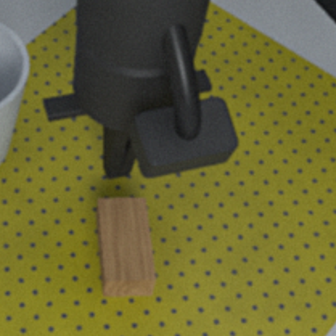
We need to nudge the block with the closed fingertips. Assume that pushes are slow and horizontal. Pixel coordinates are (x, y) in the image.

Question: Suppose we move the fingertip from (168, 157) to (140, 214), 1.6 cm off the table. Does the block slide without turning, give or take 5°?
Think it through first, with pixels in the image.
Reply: In the image, it goes mostly down.
The center of mass is at (124, 246). Projected to the push's height, it's at (125, 241).
The push's line passes through the center of mass.
Pushing down, through the center of mass, slides it with almost no turn.
Answer: Yes.
